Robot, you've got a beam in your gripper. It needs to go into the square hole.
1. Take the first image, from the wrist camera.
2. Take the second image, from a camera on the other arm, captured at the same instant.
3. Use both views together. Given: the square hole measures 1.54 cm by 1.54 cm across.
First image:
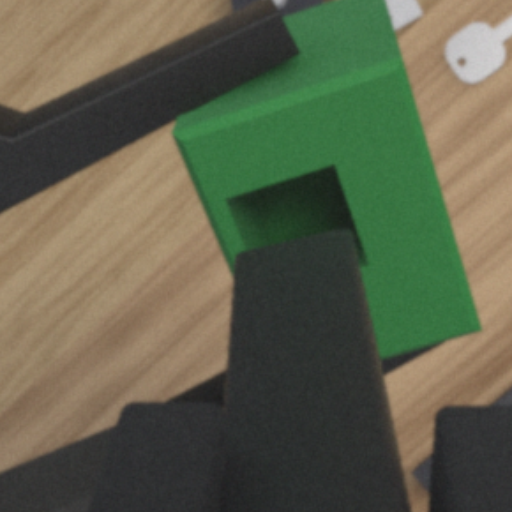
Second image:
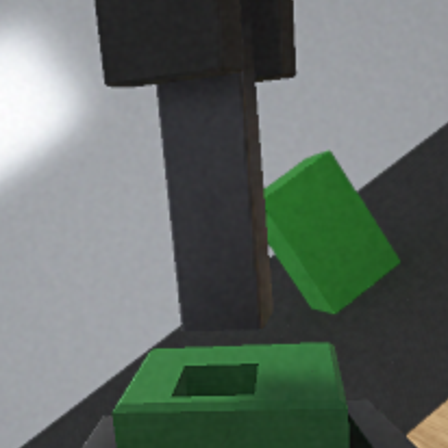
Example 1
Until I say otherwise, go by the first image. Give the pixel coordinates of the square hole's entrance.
(298, 232)
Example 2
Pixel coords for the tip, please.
(305, 293)
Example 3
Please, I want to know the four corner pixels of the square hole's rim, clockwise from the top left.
(225, 199), (334, 164), (369, 264), (265, 296)
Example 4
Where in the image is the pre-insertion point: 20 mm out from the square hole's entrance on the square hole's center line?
(295, 300)
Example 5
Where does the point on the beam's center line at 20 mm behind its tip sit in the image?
(311, 371)
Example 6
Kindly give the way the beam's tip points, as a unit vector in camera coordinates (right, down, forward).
[-0.06, -0.46, 0.88]
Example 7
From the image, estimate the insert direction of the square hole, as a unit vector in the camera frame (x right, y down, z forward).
[-0.01, -0.49, 0.87]
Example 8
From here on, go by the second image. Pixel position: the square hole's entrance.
(216, 379)
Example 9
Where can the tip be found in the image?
(229, 319)
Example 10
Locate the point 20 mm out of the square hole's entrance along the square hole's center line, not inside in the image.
(208, 279)
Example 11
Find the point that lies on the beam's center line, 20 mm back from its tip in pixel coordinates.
(219, 214)
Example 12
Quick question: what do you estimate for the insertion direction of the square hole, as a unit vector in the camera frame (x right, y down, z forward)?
[0.09, 0.97, 0.23]
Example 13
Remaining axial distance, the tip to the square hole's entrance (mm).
12 mm
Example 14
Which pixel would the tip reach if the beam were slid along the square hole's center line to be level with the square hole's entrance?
(234, 378)
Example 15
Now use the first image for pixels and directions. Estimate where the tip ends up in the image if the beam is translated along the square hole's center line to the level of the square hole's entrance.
(306, 253)
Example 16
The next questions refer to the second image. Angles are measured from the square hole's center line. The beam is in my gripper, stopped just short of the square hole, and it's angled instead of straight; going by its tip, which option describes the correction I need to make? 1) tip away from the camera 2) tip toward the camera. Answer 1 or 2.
1
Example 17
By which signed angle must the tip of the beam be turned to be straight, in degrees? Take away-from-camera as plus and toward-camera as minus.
+3°
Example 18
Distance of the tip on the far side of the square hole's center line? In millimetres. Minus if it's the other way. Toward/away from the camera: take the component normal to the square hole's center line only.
0
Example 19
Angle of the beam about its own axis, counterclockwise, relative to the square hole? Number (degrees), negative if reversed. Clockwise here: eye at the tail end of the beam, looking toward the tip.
-6
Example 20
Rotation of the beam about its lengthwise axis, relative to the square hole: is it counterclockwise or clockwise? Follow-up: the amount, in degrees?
6° clockwise
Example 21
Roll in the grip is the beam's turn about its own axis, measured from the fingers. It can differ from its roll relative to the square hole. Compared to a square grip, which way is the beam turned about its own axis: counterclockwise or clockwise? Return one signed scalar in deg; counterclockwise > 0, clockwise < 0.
13
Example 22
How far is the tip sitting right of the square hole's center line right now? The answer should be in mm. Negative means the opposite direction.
3
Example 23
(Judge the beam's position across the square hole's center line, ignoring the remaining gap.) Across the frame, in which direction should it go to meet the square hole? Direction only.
left
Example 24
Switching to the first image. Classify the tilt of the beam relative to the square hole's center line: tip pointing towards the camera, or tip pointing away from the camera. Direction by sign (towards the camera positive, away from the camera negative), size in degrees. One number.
-2
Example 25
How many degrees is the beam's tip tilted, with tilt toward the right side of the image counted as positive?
-3°
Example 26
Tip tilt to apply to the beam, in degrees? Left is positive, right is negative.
-3°
